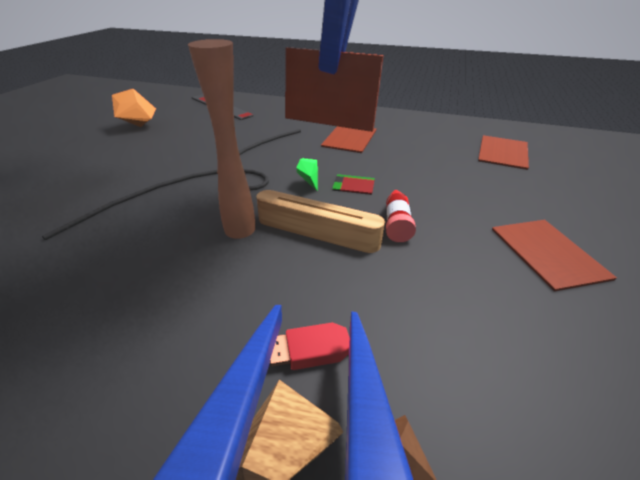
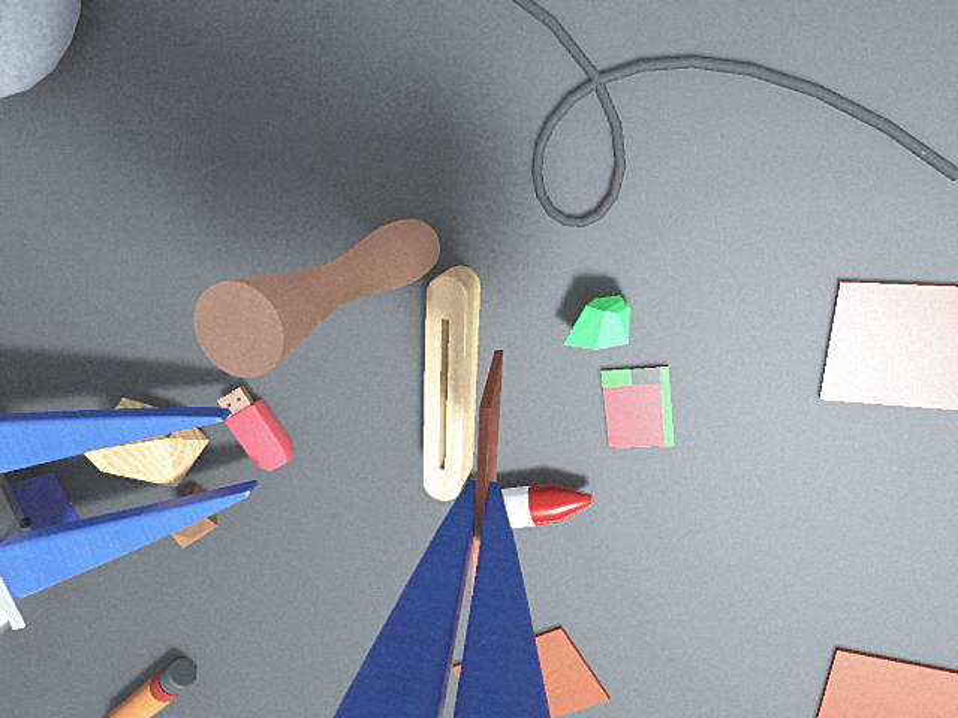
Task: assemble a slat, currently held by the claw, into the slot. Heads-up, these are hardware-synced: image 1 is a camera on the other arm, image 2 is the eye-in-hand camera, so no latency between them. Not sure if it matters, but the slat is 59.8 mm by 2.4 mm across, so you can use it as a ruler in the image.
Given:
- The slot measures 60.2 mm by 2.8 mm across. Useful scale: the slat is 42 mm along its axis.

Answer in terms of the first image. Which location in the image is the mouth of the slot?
(318, 207)

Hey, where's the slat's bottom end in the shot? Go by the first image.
(327, 124)

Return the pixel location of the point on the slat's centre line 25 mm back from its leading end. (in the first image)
(330, 82)

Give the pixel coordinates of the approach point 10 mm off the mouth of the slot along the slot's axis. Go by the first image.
(318, 194)

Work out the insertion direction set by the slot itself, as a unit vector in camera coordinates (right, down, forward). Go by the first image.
[0.00, 0.78, 0.62]

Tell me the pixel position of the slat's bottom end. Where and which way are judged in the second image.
(493, 446)

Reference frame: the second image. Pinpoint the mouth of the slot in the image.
(443, 397)

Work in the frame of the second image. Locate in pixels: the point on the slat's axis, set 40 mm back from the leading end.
(479, 521)

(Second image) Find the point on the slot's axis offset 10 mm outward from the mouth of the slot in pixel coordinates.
(435, 407)

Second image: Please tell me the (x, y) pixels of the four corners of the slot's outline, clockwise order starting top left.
(441, 318), (449, 319), (445, 470), (438, 469)

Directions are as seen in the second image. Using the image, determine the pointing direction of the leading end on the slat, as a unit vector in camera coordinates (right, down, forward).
[0.11, -0.32, 0.94]

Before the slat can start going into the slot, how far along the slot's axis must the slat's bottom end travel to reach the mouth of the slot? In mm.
44.4 mm

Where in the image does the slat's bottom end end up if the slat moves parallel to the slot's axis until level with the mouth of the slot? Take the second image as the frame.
(520, 391)

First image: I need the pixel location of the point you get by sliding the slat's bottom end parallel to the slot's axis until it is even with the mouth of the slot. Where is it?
(326, 185)

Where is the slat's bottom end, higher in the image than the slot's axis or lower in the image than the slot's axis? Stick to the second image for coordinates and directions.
higher

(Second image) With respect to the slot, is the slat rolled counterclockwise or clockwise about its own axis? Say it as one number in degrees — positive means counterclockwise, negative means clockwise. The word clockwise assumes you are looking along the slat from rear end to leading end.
0

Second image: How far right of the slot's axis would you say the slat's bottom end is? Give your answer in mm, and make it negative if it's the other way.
28.8

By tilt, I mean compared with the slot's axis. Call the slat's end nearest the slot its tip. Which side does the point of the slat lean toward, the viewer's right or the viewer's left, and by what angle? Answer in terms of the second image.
The viewer's left, 8°

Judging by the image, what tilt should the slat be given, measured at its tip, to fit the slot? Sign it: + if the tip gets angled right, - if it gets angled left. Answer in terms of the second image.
8°
